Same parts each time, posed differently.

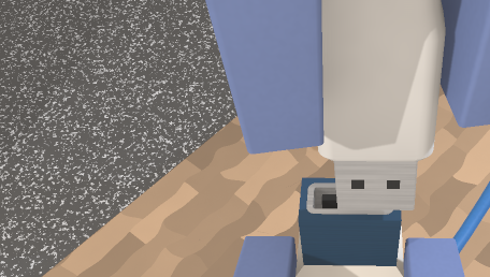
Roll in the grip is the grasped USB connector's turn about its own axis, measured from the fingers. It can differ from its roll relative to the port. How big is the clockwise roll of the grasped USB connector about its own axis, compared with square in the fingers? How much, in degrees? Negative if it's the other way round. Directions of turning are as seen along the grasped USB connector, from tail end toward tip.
14
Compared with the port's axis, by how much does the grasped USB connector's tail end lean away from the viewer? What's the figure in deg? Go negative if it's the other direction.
3
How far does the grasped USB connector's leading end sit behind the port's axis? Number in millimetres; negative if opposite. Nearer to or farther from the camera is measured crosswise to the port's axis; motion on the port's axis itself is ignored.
-3.1
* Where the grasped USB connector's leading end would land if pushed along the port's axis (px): (375,213)

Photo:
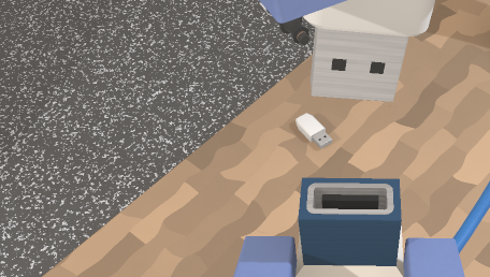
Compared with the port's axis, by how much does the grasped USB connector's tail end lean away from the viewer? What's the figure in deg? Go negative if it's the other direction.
0
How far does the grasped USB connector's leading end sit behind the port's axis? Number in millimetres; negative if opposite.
5.2
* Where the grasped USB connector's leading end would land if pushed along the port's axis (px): (351,175)

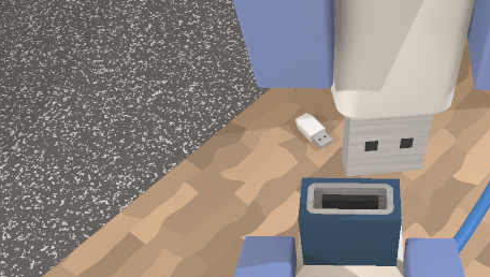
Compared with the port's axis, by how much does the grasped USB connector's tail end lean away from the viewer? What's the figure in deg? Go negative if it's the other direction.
4
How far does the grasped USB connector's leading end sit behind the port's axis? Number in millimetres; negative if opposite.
0.4
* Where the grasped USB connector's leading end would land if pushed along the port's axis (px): (379,197)
